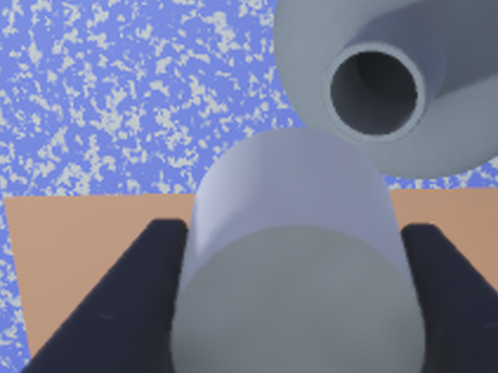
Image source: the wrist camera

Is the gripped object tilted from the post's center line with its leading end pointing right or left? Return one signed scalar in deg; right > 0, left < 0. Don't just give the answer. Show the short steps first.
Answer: Leading end at (292, 223)
20 mm back along its center line: (296, 308)
If it were straight, that would be at (231, 309)
The difference has a component of 63.0 px right
At about 11.81 px/mm, that's 63.0 / 11.81 = 5.3 mm
Its tail end leans asin(5.3 / 20) = 15° that way, so its leading end points left
Answer: -15
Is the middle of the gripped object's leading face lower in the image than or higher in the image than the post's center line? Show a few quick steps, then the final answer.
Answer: Leading end at (292, 223), post at (373, 93)
Gap along the axis ≈ 32.2 mm
Pushed straight on, it lands at (361, 126)
Its miss has a component of 34.2 px down in the image
Scale that way ≈ 8.1 px/mm
Offset = 34.2 / 8.1 = 4.2 mm
Answer: lower
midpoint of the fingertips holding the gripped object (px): (292, 275)
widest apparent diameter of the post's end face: 108 px
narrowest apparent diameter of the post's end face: 101 px
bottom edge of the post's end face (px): (371, 144)
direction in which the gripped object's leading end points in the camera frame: [0.02, -0.25, 0.97]
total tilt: 16°
